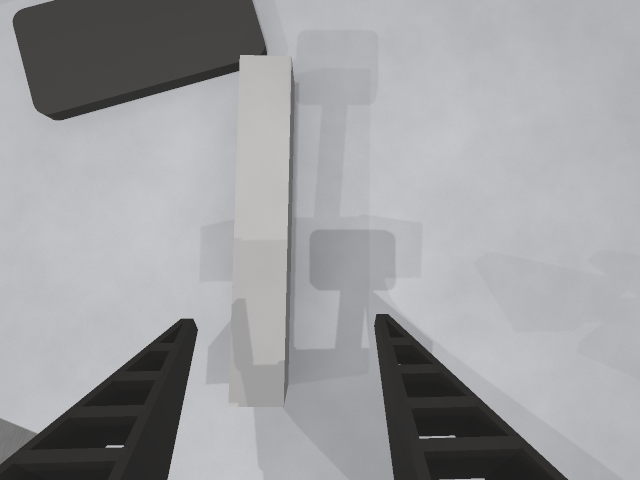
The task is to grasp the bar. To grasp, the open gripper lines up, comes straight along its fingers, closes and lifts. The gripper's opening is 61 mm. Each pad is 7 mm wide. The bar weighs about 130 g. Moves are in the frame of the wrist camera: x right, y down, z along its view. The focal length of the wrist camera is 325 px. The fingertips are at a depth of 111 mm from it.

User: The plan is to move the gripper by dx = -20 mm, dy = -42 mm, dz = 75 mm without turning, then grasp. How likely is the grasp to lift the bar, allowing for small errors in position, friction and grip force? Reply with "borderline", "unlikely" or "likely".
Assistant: likely

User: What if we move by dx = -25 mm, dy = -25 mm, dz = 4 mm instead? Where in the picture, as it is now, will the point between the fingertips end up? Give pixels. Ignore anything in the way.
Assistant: (216, 248)

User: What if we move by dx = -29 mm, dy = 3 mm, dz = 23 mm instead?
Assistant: (220, 314)
